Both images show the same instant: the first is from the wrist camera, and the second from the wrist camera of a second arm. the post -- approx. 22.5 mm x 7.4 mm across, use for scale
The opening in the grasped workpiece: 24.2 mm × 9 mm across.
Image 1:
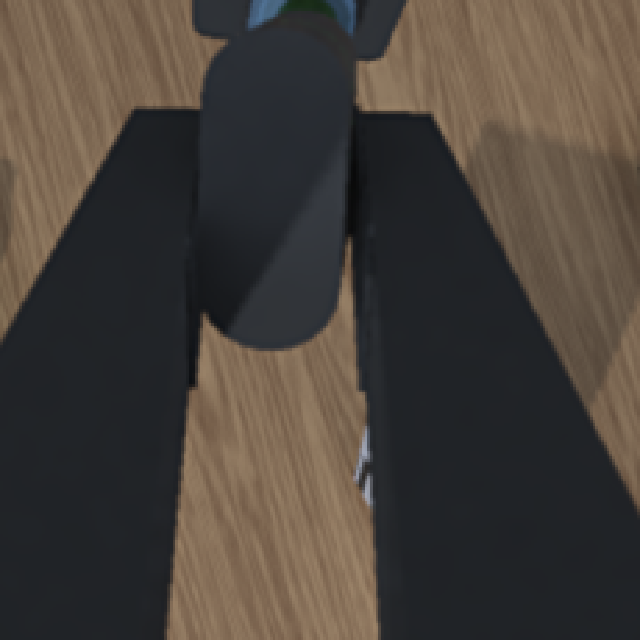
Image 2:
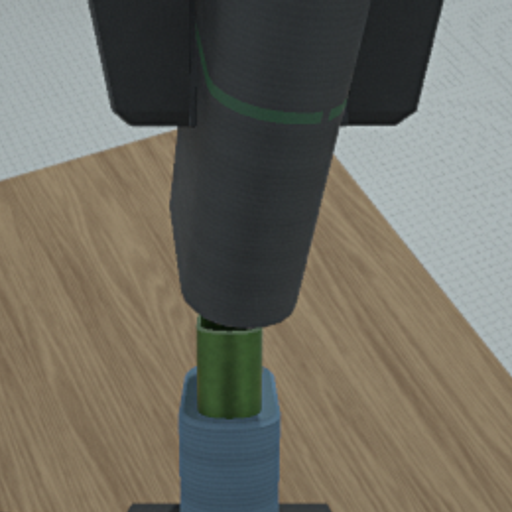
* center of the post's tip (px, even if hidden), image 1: (295,118)
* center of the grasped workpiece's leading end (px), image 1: (299,134)
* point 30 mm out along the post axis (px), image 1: (294,288)
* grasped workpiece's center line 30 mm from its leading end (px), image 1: (275,182)
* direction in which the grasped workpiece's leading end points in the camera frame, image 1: [0.09, -0.09, 0.99]
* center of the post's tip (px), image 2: (229,311)
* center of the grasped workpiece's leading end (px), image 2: (229,252)
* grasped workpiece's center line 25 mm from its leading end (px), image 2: (268,19)
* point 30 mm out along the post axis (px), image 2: (229,27)
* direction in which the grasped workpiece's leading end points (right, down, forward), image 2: [-0.14, 0.67, 0.73]
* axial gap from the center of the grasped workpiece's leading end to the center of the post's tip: 0.73 cm
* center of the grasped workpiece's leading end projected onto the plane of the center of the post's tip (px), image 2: (229,316)
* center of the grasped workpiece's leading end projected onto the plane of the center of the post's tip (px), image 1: (298,99)
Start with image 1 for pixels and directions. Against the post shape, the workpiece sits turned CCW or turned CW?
CCW
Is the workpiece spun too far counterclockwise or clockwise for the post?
Counterclockwise
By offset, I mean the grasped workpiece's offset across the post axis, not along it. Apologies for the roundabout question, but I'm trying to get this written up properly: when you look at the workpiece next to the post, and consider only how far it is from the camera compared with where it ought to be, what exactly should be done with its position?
Move it farther from the camera
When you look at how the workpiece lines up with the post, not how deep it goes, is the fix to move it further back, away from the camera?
Yes
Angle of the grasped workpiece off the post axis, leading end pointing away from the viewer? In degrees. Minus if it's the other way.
26
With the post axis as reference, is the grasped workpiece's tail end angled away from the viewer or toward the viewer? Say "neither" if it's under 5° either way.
toward
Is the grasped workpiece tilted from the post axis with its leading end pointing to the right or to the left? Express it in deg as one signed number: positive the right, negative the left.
4
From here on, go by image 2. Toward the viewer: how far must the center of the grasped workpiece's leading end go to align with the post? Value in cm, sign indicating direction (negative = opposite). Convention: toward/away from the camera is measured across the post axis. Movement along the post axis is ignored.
-0.26
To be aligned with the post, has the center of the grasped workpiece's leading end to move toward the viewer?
no
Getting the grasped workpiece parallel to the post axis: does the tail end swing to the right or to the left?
left
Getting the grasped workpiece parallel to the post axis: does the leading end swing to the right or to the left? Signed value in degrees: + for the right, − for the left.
8
